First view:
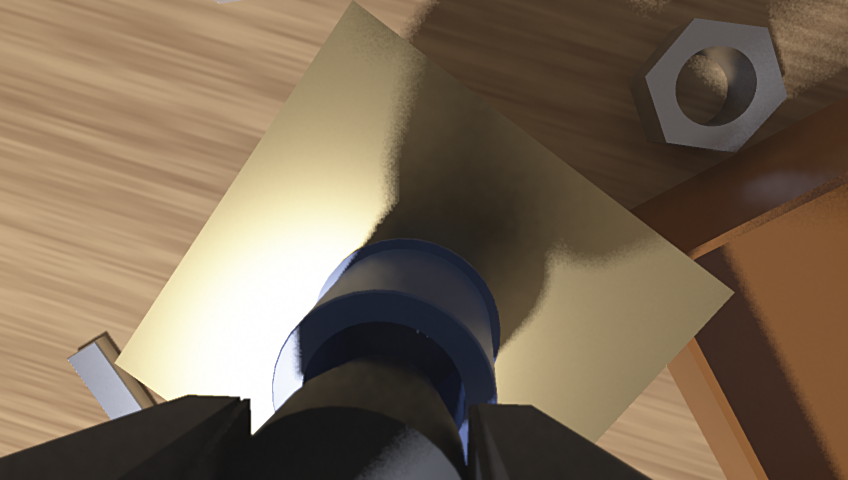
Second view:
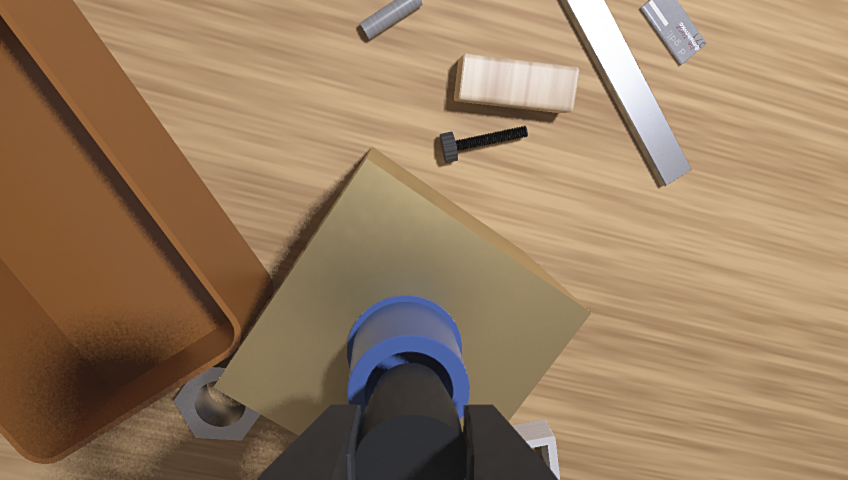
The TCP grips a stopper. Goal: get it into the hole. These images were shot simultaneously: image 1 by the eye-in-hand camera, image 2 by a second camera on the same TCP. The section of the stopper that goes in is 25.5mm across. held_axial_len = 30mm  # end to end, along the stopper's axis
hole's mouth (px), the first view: (382, 400)
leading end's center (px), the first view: (379, 417)
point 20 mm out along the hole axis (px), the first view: (356, 477)
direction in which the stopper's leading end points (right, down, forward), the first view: [0.05, -0.09, 0.99]
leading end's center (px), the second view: (409, 392)
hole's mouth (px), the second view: (409, 393)
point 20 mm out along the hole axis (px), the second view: (412, 430)
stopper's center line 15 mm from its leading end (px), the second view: (410, 425)
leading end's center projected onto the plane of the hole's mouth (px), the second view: (409, 388)
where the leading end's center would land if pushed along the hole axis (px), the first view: (382, 408)

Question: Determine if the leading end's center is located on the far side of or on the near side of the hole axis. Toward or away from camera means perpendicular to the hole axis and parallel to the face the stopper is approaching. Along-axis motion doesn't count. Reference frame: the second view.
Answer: near side

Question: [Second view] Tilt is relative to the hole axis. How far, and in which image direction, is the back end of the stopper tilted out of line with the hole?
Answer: 2° to the left

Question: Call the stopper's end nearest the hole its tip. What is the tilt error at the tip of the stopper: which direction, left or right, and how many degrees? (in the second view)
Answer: Right, 2°

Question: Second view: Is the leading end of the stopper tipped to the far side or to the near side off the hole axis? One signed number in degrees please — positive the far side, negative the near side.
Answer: -6

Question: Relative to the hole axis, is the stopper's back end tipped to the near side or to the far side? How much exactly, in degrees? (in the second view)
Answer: 6° to the far side

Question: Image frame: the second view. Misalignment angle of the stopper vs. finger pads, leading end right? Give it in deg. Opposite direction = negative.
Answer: -3

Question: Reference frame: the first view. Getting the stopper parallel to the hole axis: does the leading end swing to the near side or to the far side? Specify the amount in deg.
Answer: 6° to the near side

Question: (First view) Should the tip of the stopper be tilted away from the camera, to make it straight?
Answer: No

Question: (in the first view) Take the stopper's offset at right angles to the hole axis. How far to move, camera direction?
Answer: 1.4 mm toward the camera.

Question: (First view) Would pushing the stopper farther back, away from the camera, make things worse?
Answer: Yes
